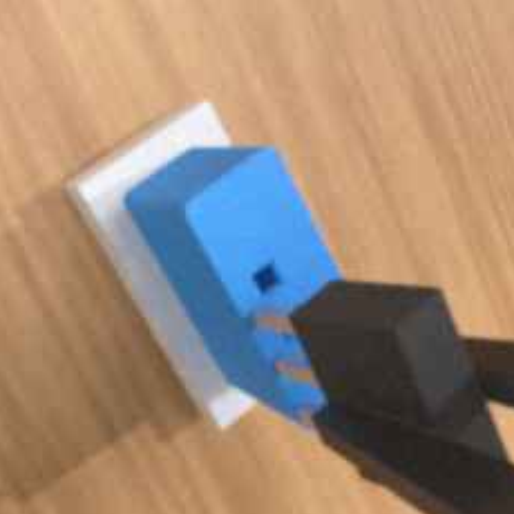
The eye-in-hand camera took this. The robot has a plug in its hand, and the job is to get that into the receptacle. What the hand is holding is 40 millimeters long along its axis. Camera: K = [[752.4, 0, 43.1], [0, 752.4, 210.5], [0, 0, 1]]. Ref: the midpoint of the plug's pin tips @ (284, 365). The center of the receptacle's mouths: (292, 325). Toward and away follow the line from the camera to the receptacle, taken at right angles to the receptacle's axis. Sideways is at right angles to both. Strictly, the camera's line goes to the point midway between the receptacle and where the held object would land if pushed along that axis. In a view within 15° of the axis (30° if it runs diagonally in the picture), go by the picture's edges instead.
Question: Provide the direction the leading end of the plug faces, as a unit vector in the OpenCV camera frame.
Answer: [-0.43, 0.02, 0.90]
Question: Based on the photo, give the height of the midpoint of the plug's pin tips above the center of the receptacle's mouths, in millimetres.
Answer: 0.7 mm
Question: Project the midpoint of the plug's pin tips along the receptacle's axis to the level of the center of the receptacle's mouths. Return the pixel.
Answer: (282, 364)
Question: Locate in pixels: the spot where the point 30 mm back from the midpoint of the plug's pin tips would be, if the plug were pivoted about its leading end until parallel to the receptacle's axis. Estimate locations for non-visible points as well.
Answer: (387, 413)
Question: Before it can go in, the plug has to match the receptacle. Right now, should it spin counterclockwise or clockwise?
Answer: counterclockwise
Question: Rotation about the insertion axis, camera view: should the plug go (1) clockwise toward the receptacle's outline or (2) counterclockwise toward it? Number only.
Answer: 2
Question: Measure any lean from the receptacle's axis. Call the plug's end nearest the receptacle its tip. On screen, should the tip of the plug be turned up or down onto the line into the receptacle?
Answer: up
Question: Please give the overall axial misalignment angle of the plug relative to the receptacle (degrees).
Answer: 10 deg
